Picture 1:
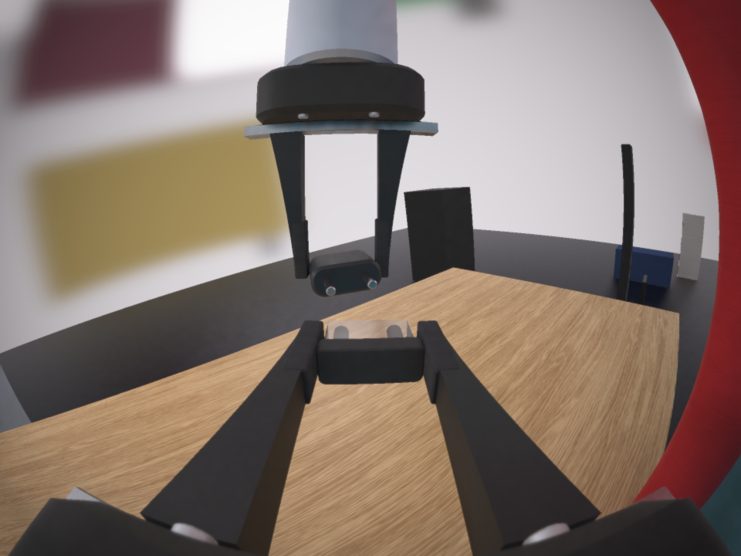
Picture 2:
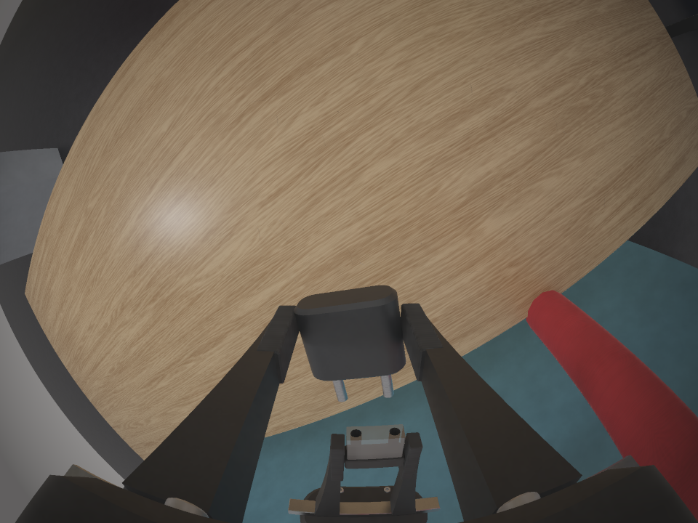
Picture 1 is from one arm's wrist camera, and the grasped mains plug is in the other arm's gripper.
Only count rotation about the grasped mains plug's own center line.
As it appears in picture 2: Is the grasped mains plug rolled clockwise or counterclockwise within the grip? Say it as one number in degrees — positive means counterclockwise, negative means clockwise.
-6
